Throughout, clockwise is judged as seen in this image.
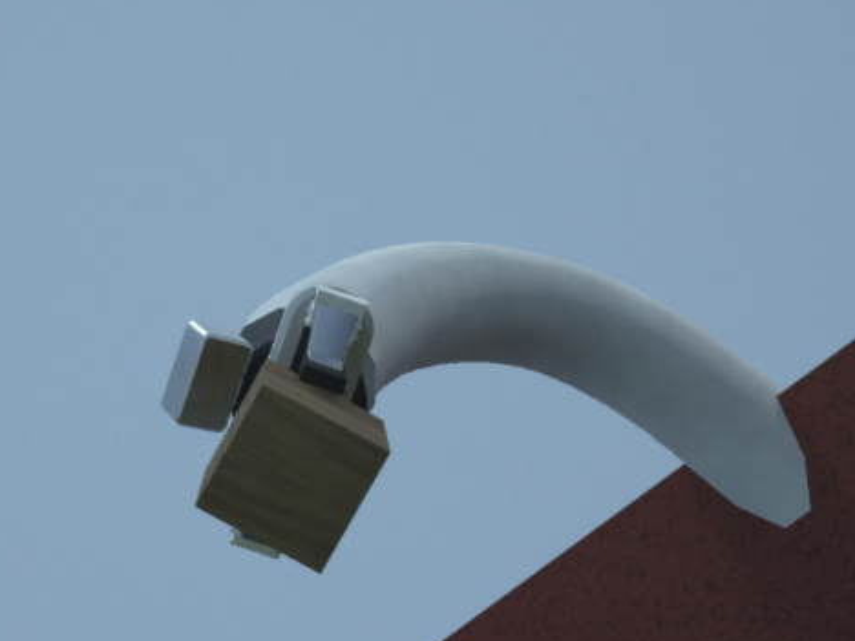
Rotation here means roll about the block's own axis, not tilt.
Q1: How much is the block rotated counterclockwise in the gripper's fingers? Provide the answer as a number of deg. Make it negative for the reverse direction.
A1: -10
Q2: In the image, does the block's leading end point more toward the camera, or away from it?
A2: Toward
